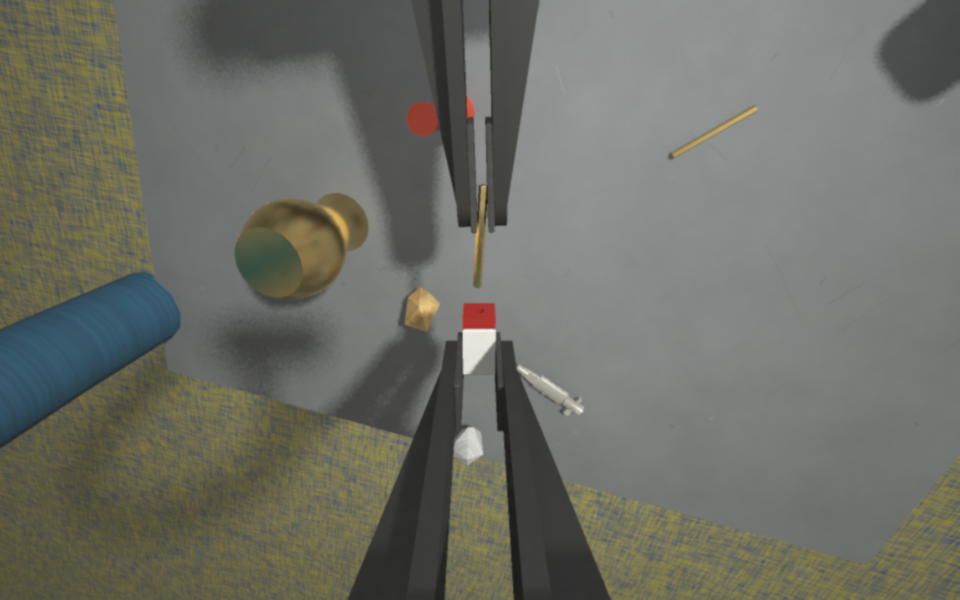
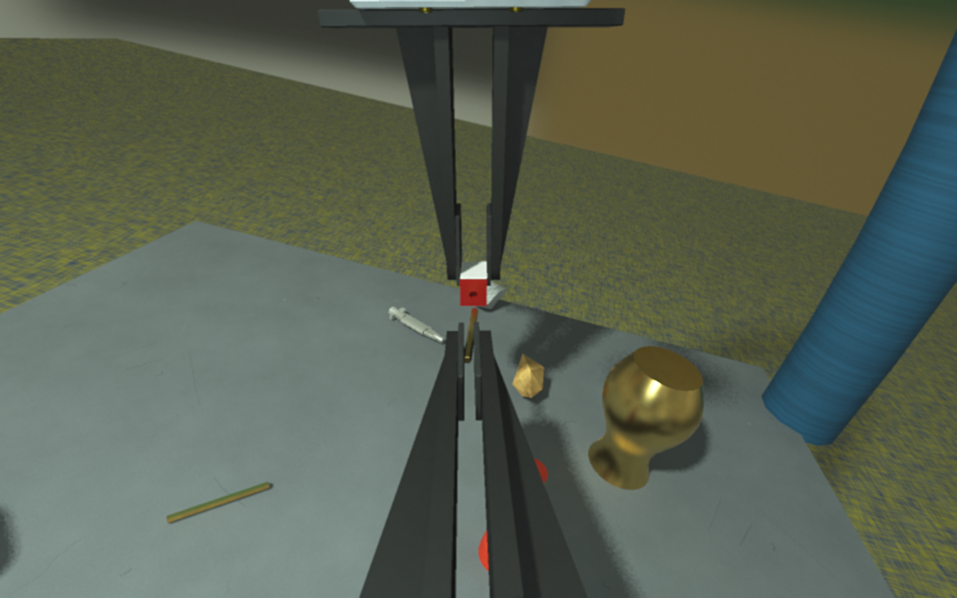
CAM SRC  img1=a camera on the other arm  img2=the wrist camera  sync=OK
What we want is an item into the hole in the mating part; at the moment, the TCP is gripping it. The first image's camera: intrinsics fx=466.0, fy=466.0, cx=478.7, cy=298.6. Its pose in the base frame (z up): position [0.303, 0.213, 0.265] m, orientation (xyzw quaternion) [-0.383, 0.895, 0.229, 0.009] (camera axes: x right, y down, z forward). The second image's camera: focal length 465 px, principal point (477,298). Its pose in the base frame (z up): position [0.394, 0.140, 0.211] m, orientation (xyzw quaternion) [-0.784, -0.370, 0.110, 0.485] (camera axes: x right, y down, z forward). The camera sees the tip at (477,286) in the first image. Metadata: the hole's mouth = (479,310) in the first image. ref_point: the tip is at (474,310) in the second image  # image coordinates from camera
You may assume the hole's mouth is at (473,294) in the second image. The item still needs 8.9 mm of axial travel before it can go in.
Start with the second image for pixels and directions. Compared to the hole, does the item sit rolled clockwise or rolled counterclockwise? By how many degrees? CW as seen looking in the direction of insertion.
Hard to tell from this view: probably between 29 deg clockwise and 7 deg counterclockwise. A closer look or another angle would help.
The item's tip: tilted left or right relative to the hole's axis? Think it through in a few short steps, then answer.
Tip at (474,310)
30 mm back along its center line: (469,344)
If it were straight, that would be at (473,344)
The difference has a component of 4.0 px left
At about 2.36 px/mm, that's 4.0 / 2.36 = 1.7 mm
Its rear end leans asin(1.7 / 30) = 3° that way, so its tip points right
Answer: right
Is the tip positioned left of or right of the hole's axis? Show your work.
Tip at (474,310), hole at (473,294)
Gap along the axis ≈ 8.9 mm
Pushed straight in, it lands at (474,301)
Its miss has a component of 1.8 px right
Scale that way ≈ 2.02 px/mm
Offset = 1.8 / 2.02 = 0.9 mm
Answer: right
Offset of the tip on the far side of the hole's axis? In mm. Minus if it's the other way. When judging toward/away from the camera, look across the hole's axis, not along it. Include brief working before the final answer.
The second image: tip at (474,310), hole at (473,294)
The first image: tip at (477,286), hole at (479,310)
Let g be the gap along the axis, d the offset away from the second image's camera, and s the offset to the right in the second image
s ≈ 0.9 mm
In the second image it looks 7.5 mm out along the axis: 0.45 g + 0.89 d = 7.5
In the first image it looks 9.7 mm out along the axis: 0.87 g + 0.49 d + 0.02 s = 9.7
Solving: g = 8.9 mm, d = 3.9 mm
Answer: 3.9
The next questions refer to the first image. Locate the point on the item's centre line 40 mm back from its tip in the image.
(483,189)
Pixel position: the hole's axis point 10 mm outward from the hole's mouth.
(479,288)
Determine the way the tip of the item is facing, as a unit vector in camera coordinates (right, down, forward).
[-0.06, 0.88, 0.47]
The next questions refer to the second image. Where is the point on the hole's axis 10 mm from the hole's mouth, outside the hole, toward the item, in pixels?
(473,304)
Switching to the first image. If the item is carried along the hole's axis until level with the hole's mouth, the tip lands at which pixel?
(477,305)
